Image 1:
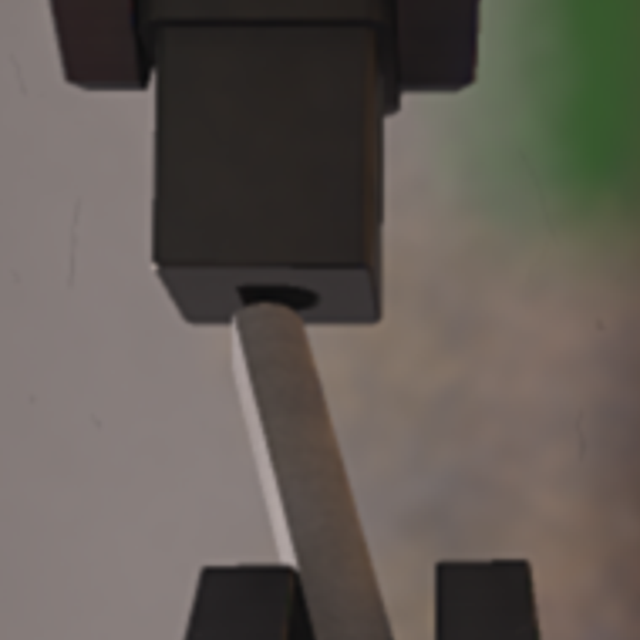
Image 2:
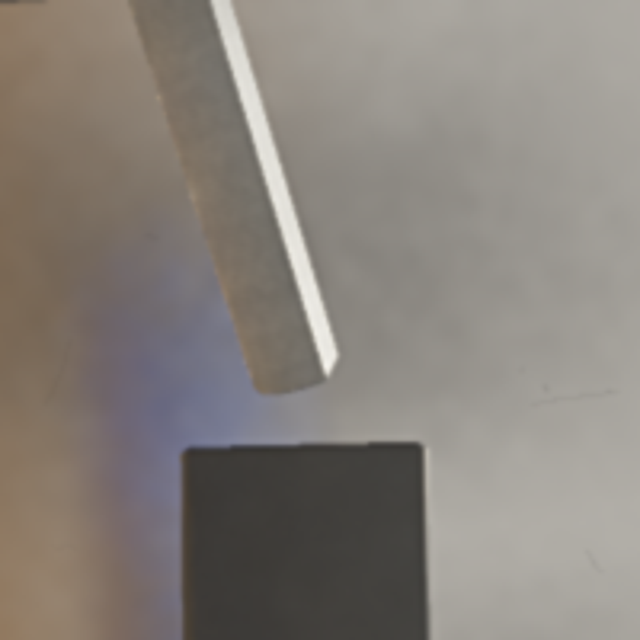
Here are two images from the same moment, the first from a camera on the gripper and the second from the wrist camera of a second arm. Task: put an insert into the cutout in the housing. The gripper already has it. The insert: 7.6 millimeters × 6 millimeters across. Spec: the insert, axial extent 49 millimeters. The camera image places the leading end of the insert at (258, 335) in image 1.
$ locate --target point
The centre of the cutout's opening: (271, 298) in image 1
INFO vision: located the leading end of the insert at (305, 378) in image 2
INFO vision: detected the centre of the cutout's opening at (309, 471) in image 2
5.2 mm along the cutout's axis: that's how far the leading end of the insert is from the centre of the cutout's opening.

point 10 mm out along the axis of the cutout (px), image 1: (269, 413)
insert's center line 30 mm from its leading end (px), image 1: (336, 630)
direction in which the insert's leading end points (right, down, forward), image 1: [-0.24, -0.81, 0.54]
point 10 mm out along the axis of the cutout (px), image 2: (307, 344)
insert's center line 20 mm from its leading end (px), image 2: (217, 98)
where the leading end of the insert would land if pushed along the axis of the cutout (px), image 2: (306, 448)
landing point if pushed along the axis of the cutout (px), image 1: (259, 273)
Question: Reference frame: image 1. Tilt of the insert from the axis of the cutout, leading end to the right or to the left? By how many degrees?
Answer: left, 12°
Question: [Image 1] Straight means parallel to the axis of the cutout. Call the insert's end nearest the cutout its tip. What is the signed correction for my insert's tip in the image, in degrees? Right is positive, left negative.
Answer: 12°
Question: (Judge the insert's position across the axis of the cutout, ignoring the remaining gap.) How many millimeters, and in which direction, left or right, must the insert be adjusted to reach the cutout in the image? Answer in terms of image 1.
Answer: 1.0 mm, right
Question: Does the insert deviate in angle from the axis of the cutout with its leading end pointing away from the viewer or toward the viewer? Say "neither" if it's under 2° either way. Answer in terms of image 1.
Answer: away
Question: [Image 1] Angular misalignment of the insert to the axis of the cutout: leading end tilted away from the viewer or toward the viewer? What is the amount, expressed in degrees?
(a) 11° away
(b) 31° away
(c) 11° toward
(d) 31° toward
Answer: b
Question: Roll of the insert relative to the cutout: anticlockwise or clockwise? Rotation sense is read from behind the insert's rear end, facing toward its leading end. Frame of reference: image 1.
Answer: clockwise
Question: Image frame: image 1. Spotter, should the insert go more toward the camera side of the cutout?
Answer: No
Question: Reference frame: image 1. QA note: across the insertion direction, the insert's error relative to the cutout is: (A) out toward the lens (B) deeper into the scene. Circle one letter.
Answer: A
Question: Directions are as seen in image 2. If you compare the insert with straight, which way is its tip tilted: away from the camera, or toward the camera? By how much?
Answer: Away from the camera, 29 degrees
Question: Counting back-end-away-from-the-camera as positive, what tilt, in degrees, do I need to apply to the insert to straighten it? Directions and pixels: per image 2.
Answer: 29 degrees
